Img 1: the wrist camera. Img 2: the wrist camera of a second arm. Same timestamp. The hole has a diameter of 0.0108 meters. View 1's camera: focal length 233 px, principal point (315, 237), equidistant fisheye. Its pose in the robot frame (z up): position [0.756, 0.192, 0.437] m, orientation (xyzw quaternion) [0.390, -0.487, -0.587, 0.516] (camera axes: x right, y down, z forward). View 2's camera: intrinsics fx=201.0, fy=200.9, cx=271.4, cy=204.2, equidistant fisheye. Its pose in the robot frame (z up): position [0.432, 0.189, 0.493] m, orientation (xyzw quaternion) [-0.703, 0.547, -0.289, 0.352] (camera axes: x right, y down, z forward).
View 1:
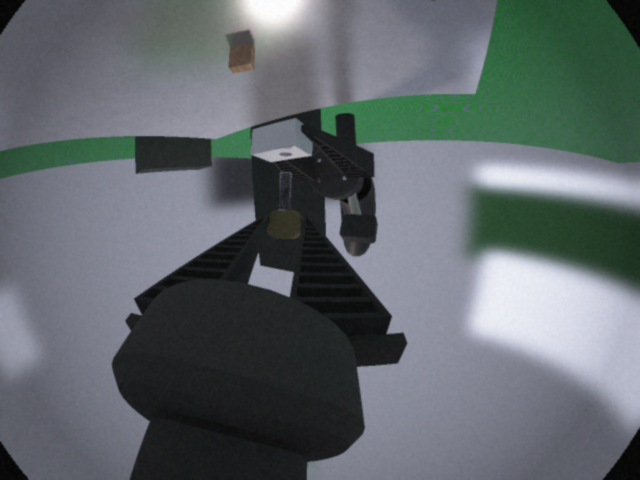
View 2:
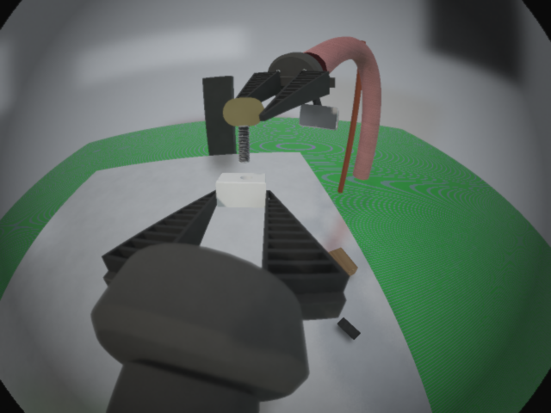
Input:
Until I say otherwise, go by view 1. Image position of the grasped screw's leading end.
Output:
(285, 173)
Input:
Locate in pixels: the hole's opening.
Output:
(285, 154)
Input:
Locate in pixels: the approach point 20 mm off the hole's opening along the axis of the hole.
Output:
(284, 178)
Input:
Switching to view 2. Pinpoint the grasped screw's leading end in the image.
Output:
(244, 161)
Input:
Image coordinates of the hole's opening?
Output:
(246, 177)
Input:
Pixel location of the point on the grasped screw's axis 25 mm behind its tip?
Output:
(243, 131)
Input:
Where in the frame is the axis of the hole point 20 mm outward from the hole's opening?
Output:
(246, 154)
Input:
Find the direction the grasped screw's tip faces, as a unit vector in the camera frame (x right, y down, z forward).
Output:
[-0.03, 0.90, 0.43]
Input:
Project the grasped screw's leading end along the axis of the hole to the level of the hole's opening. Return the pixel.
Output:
(244, 178)
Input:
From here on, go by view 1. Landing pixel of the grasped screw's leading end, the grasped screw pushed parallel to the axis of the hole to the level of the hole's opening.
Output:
(286, 155)
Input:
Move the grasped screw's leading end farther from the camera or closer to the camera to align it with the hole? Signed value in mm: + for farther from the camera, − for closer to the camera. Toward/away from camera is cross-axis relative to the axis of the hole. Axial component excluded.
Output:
-4
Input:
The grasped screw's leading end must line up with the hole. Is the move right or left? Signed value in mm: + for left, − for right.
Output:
0
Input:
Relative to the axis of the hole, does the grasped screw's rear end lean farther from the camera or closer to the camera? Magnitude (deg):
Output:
0.8° farther
